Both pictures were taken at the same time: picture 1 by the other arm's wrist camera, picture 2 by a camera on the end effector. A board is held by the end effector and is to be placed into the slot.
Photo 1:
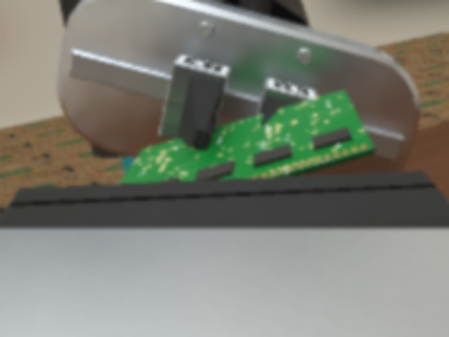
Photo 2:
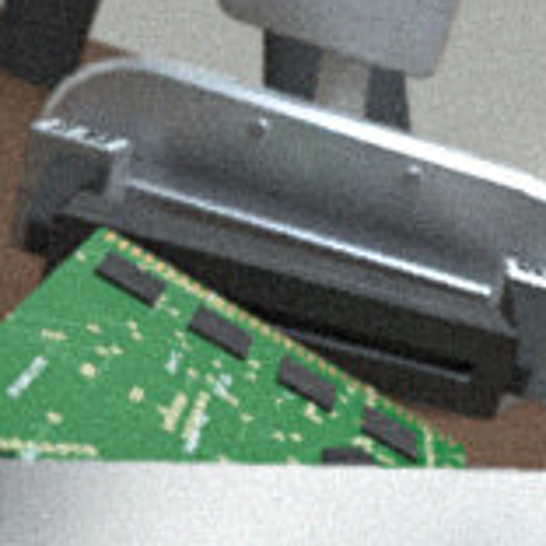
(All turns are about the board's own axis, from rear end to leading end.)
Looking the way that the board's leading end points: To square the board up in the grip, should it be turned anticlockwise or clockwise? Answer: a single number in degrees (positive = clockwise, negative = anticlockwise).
-31.5
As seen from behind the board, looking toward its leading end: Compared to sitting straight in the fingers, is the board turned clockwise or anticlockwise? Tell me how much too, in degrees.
31.5 degrees clockwise
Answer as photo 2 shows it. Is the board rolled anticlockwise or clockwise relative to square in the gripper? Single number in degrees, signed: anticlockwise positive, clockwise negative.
-31.5
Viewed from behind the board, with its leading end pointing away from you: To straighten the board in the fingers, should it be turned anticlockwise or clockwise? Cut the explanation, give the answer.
anticlockwise
